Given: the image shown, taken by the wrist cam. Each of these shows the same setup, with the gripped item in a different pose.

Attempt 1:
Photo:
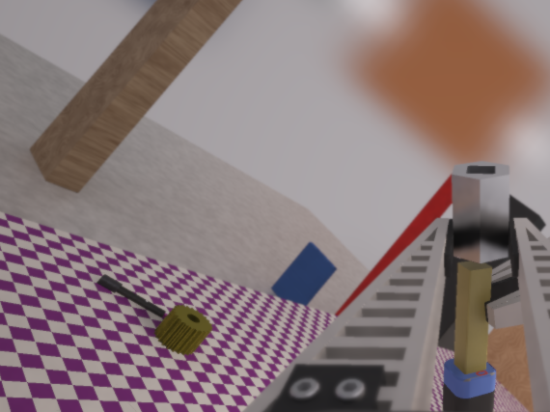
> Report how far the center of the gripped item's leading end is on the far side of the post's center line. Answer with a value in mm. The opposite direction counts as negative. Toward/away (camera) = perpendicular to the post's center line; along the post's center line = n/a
+3
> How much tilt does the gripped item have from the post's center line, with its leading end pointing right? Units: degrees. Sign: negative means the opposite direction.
+3
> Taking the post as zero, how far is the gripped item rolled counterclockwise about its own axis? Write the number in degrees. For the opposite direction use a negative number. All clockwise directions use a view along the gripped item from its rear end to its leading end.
-32
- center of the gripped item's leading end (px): [481, 250]
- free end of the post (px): [474, 265]
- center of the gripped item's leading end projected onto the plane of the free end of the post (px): [480, 262]

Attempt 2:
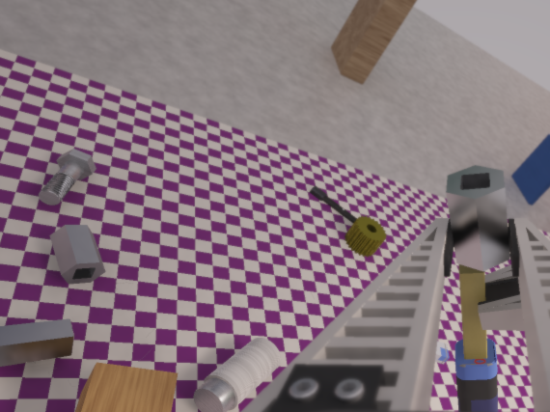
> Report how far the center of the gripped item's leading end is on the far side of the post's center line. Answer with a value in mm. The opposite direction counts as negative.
0
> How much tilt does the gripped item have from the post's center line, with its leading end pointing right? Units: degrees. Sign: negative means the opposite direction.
+4
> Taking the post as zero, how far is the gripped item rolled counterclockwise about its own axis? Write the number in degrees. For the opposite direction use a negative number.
-3
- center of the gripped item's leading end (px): [483, 252]
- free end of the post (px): [471, 266]
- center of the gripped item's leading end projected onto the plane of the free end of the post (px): [483, 265]

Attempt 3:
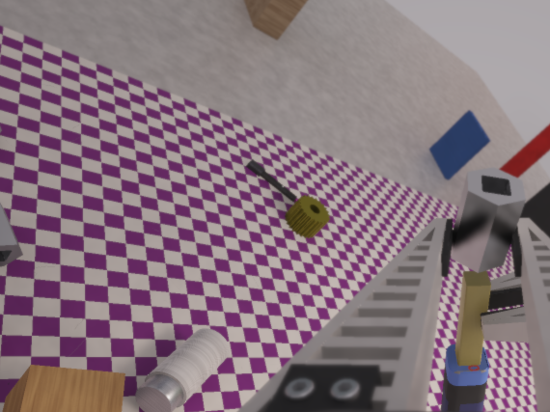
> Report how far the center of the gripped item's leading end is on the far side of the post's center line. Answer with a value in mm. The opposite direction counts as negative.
+2
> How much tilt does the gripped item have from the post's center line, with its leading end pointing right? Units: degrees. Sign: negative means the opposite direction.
-7
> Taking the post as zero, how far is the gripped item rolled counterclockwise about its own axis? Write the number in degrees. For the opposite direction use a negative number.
-6
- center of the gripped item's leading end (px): [476, 252]
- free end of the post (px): [476, 278]
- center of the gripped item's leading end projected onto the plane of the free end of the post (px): [474, 275]

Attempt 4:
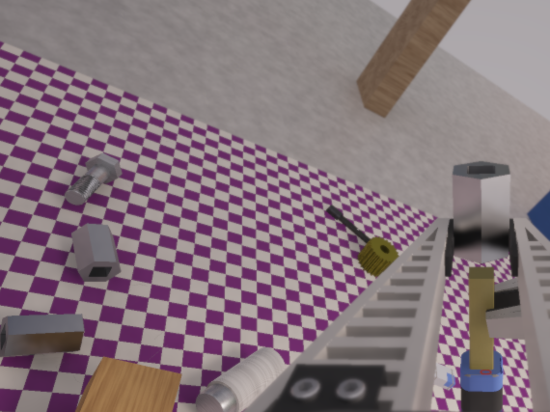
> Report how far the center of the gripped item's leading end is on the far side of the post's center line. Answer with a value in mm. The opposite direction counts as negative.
0
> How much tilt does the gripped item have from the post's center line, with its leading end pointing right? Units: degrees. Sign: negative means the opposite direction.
0
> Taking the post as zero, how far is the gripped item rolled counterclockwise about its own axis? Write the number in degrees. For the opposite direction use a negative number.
0
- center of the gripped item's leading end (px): [481, 250]
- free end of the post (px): [481, 272]
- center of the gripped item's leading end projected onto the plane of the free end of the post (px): [481, 272]

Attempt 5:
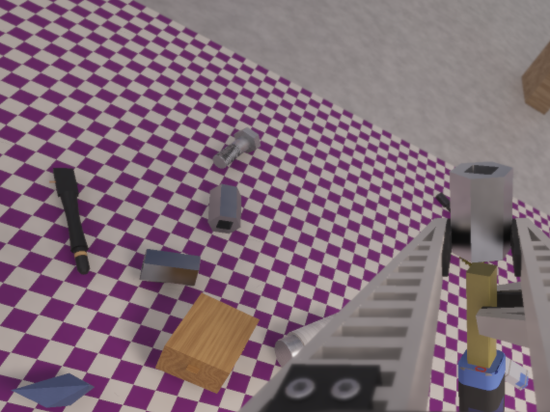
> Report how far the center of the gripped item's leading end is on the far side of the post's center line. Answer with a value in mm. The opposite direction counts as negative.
0
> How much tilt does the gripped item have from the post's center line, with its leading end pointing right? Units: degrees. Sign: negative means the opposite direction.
0
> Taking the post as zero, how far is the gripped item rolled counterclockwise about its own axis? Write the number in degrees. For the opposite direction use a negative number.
0
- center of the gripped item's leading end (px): [481, 250]
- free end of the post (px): [481, 268]
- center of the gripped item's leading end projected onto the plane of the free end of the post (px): [481, 269]

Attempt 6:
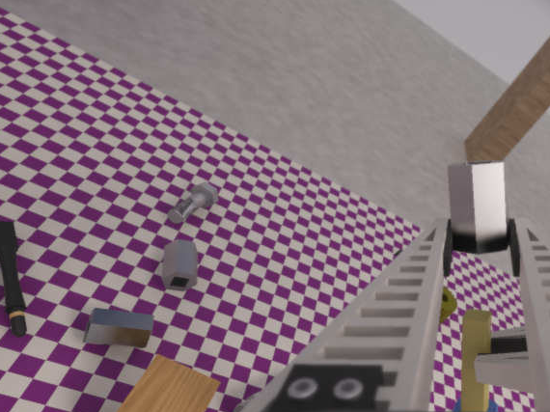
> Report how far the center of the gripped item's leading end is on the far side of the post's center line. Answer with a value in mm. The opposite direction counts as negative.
+1
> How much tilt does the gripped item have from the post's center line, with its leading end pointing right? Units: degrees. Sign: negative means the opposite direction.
+5
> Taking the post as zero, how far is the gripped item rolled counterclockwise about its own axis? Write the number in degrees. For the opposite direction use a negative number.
+4
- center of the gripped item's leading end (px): [482, 247]
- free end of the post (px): [477, 315]
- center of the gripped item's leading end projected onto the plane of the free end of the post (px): [480, 313]

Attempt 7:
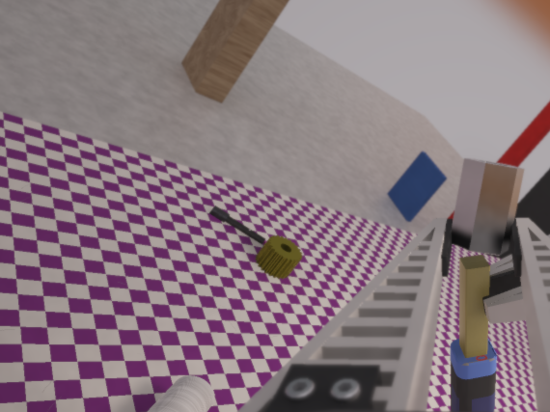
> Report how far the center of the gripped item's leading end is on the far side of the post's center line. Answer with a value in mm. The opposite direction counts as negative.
-3
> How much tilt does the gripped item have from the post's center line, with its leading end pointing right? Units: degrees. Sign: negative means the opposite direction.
-10
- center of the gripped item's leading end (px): [478, 246]
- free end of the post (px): [474, 261]
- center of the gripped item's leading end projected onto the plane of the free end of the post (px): [478, 265]

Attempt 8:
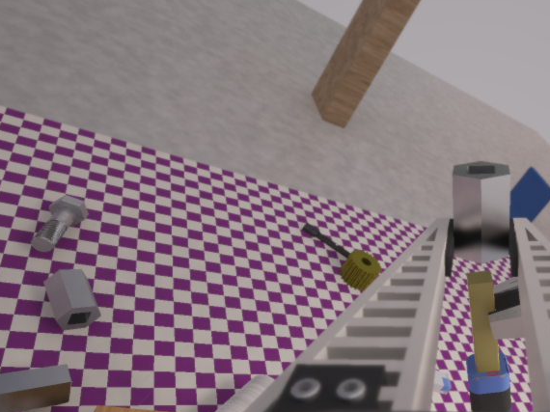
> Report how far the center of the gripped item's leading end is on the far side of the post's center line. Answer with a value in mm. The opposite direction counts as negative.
-3
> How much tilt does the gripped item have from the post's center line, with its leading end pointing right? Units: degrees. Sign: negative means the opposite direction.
-4
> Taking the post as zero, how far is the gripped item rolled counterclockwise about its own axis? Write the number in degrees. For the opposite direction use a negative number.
-6
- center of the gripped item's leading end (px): [481, 250]
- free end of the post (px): [479, 277]
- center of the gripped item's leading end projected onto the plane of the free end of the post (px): [483, 280]
